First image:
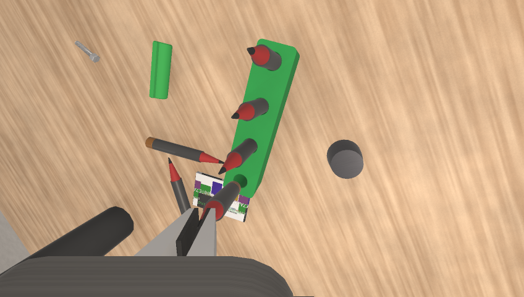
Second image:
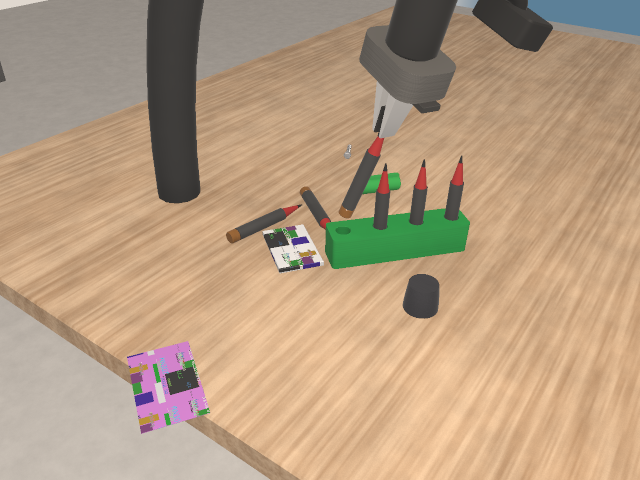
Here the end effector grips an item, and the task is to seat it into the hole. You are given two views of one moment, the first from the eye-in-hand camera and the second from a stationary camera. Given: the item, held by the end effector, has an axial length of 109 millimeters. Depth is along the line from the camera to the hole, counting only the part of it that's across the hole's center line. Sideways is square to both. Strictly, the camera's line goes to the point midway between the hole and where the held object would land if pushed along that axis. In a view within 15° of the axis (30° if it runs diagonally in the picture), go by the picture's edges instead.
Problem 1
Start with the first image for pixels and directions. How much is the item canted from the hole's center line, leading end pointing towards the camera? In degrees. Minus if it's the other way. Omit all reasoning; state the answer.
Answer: -19
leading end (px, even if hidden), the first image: (233, 188)
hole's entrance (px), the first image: (240, 181)
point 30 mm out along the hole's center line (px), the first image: (229, 194)
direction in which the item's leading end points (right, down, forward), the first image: [0.06, -0.01, 1.00]
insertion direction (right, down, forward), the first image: [0.25, -0.27, 0.93]
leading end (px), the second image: (344, 214)
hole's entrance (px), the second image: (343, 230)
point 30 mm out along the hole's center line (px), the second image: (344, 206)
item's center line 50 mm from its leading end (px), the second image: (363, 175)
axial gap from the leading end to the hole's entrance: 19.2 mm
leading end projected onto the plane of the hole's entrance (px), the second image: (343, 229)
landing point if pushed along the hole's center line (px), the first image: (240, 180)
